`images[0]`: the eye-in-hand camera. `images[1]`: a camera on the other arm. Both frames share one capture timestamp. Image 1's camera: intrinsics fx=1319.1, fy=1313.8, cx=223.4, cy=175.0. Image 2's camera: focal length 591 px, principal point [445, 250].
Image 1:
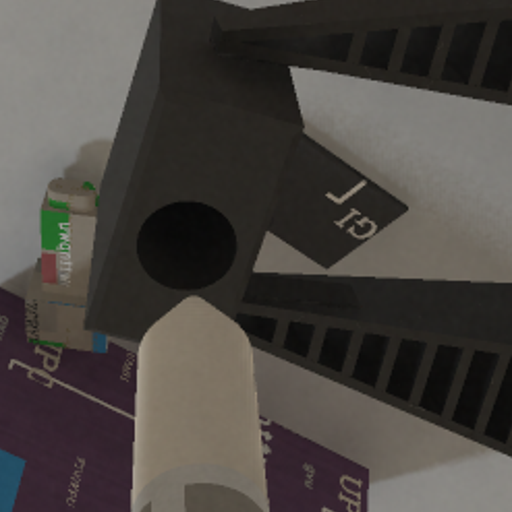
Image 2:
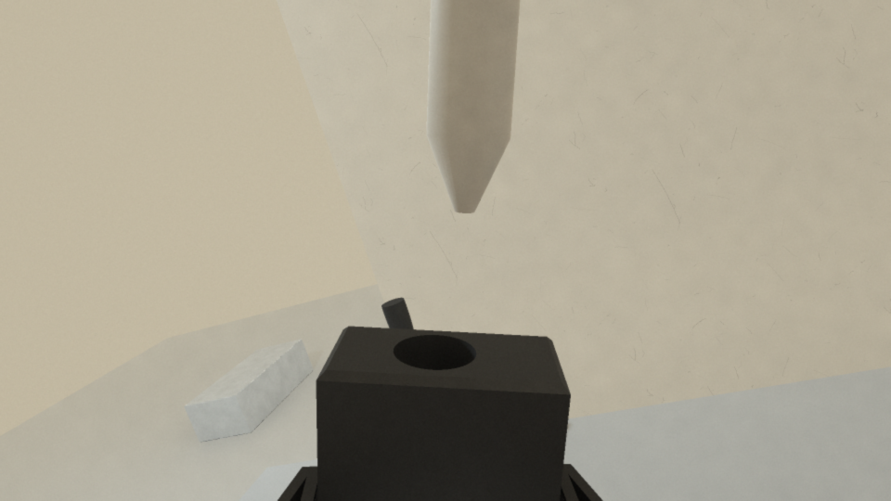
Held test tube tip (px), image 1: [193, 307]
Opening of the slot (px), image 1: [186, 246]
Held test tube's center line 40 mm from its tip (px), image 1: [199, 491]
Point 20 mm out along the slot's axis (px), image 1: [188, 310]
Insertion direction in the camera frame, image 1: [-0.04, -0.40, 0.92]
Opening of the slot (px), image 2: [434, 351]
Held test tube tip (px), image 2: [464, 211]
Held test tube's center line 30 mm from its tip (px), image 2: [473, 31]
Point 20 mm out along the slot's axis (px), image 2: [439, 248]
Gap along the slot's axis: 26.8 mm
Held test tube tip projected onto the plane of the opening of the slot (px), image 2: [457, 351]
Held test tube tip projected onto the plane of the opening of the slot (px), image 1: [190, 221]
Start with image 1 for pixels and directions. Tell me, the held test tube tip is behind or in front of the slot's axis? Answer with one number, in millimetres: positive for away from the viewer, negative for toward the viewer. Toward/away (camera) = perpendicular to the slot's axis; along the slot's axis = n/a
-4.2
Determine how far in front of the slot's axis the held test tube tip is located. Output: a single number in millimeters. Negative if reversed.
4.2
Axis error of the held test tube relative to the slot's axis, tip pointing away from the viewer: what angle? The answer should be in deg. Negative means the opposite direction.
0
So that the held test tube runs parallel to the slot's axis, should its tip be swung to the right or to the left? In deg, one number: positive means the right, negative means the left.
0
